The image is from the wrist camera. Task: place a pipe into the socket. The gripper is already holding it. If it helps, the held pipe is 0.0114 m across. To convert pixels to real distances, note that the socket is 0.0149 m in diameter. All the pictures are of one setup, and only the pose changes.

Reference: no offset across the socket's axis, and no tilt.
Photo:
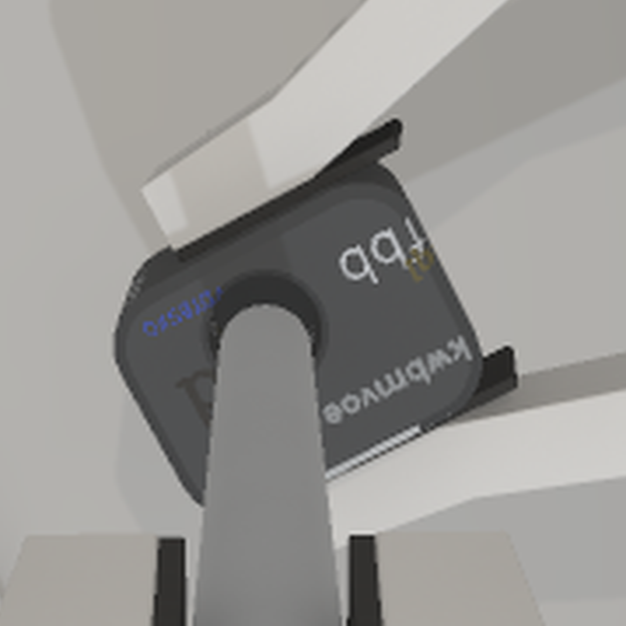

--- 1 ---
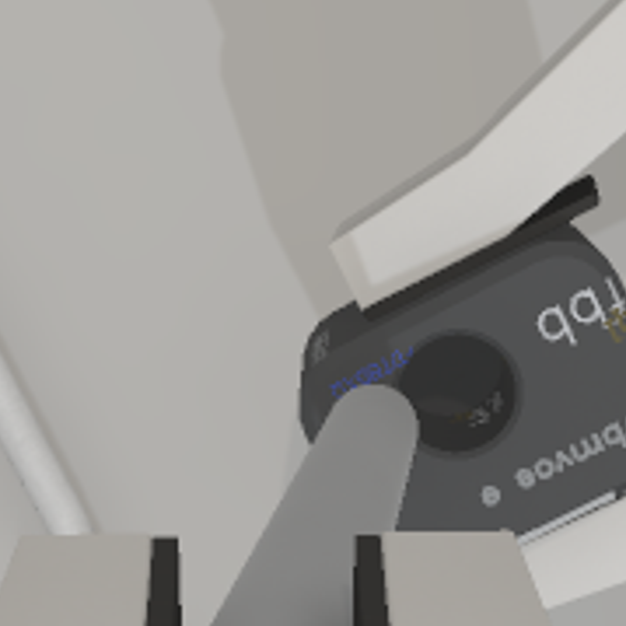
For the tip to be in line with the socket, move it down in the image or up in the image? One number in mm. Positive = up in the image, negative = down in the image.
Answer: 4.2

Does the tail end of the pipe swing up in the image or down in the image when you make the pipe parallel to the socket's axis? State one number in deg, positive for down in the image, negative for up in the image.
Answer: 3

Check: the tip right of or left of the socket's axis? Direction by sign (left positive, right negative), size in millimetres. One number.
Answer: 10.5

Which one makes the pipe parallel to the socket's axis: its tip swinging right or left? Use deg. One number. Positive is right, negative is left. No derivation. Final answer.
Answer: -4

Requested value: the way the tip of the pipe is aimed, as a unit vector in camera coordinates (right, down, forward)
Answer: [0.11, -0.26, 0.96]

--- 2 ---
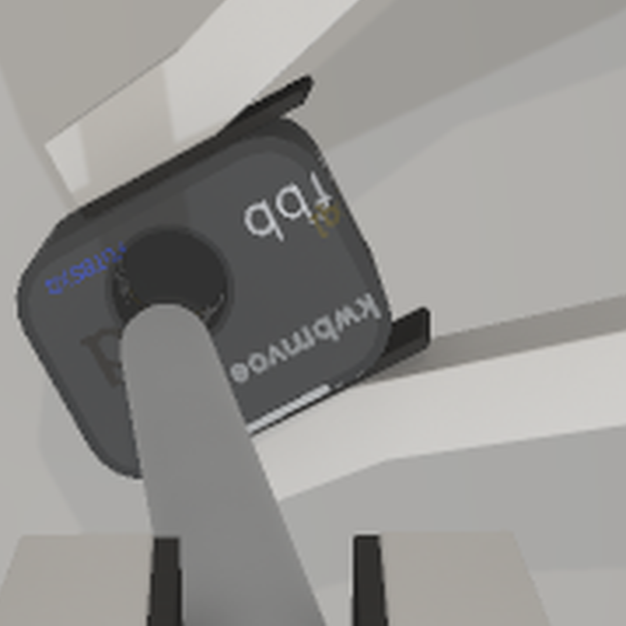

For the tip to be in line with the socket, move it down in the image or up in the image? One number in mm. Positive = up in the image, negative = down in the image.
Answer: 5.7

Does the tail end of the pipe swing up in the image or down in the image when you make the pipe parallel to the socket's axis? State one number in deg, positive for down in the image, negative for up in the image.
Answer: 0

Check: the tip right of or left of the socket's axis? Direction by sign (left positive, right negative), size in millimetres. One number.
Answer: 0.1

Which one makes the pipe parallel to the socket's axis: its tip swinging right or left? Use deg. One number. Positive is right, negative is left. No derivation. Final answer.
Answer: 6

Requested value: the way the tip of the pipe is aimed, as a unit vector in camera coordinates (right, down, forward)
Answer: [-0.09, -0.34, 0.94]

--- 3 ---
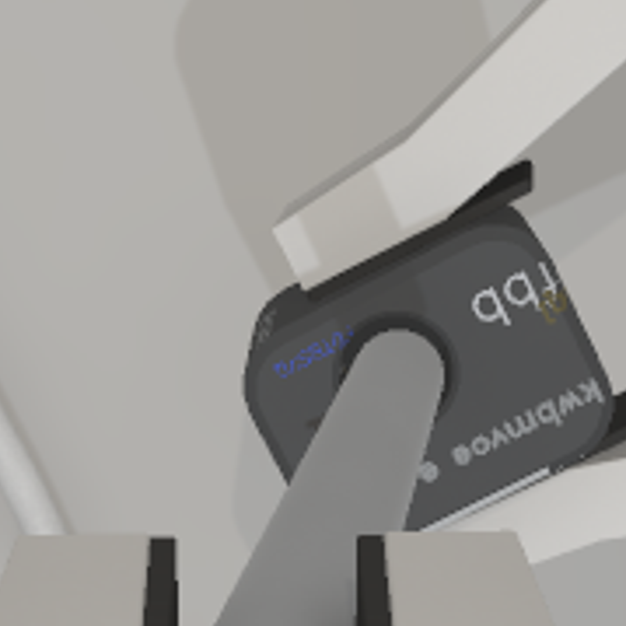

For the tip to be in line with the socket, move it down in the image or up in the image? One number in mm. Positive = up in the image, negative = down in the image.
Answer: -1.9

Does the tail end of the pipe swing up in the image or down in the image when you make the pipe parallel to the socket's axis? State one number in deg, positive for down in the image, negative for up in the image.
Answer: 1

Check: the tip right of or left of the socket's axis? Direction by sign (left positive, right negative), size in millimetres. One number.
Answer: 0.0

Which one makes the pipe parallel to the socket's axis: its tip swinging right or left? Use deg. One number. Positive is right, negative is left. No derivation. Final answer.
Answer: -6

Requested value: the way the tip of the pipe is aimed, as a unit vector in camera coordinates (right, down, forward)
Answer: [0.13, -0.31, 0.94]

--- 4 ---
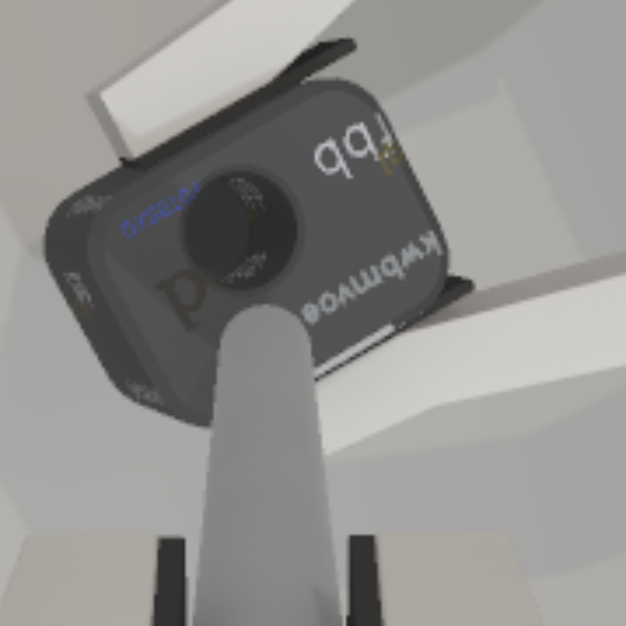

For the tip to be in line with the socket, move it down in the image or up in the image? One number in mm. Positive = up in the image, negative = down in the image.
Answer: 14.5

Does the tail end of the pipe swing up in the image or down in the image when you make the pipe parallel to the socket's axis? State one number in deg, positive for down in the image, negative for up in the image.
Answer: -7

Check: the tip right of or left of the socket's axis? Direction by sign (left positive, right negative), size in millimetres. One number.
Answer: -0.2

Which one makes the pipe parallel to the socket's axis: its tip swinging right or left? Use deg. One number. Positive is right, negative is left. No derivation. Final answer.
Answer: -15

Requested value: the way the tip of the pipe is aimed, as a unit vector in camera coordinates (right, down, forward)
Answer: [0.00, -0.34, 0.94]

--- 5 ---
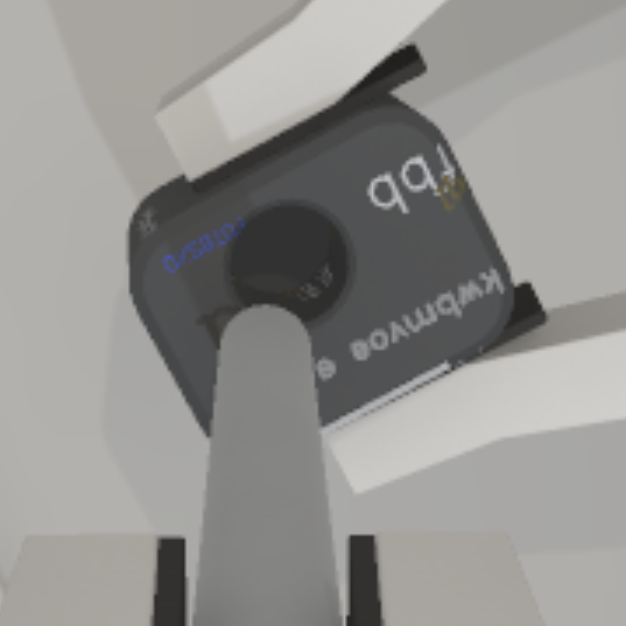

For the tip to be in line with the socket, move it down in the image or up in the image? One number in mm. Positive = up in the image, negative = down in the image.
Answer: 10.1

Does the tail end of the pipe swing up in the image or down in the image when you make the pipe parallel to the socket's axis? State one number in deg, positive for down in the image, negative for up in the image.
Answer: 0

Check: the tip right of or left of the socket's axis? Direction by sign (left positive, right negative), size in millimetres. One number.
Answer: 3.2

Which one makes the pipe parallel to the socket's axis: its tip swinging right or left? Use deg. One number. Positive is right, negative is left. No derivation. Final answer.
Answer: -4

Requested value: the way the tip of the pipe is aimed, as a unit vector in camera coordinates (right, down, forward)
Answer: [0.00, -0.34, 0.94]

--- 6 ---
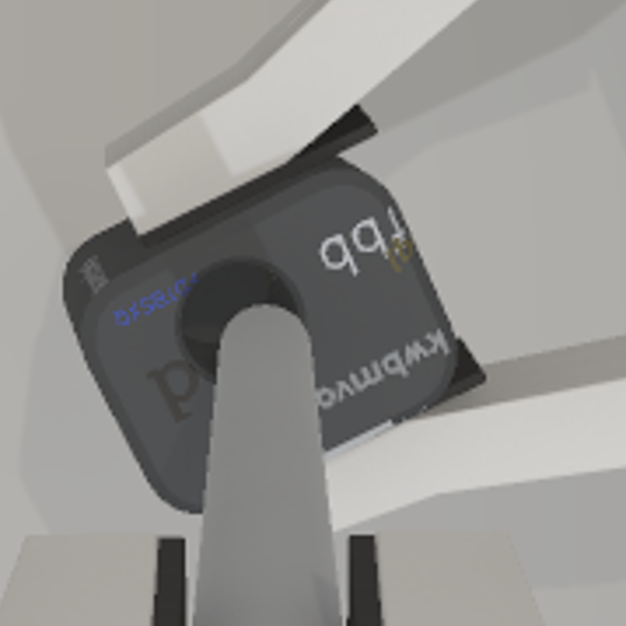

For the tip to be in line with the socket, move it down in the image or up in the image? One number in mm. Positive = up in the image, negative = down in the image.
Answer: 3.1

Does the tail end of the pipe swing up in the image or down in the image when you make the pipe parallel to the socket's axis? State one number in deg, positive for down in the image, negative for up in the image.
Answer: 1

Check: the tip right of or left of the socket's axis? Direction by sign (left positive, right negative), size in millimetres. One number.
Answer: -2.8

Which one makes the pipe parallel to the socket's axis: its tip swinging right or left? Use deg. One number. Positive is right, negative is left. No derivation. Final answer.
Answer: -9

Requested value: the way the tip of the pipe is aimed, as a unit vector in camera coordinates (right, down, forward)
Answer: [0.00, -0.34, 0.94]
